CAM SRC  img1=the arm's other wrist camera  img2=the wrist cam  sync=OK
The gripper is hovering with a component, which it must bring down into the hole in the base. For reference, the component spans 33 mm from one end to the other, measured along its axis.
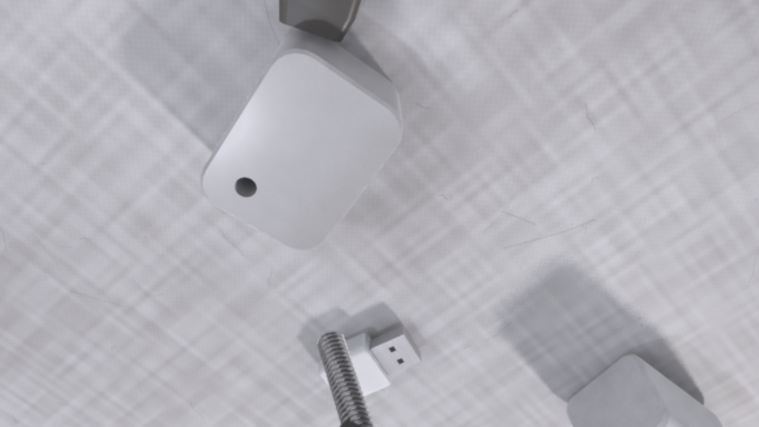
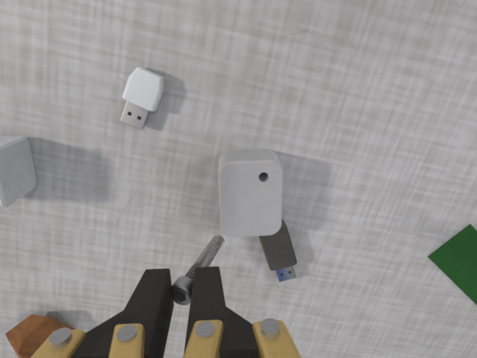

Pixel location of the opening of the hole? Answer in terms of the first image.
(245, 187)
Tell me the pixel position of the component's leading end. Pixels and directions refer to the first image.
(330, 339)
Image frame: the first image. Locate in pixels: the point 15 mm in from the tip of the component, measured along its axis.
(352, 409)
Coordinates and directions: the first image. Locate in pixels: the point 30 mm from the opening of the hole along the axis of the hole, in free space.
(218, 251)
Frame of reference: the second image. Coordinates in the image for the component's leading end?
(219, 239)
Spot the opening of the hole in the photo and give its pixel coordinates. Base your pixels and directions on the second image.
(263, 177)
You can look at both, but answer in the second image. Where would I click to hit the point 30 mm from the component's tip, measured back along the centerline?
(184, 289)
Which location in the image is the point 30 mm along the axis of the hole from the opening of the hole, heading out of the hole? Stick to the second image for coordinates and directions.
(271, 201)
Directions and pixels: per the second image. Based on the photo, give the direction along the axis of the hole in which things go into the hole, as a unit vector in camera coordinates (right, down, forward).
[-0.04, -0.37, 0.93]
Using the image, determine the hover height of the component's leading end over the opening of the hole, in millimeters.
48.1 mm
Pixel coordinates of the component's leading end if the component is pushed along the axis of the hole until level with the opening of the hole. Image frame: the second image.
(220, 190)
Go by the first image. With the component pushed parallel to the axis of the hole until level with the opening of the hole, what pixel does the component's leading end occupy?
(342, 214)
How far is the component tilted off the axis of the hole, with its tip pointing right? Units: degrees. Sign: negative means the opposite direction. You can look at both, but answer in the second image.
+20
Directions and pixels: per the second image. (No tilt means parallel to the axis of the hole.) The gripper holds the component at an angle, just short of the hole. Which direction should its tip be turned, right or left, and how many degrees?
Left, 20 degrees
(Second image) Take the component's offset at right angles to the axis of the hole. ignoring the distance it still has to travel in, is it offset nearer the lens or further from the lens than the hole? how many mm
further from the lens, 4.7 mm
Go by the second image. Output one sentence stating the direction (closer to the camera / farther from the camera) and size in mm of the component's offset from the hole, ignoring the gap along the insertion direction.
The component is 4.7 mm farther from the camera.
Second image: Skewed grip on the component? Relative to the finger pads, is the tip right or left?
Right
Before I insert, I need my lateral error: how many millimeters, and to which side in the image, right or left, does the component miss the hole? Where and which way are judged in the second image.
23.5 mm, left
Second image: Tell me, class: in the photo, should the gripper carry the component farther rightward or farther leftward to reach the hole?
It should carry it farther rightward.
